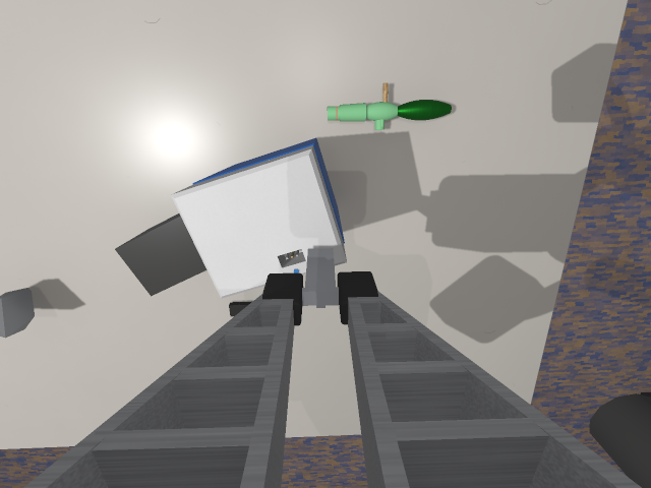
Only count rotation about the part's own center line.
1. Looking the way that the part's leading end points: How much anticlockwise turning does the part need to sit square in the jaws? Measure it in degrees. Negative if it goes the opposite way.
0
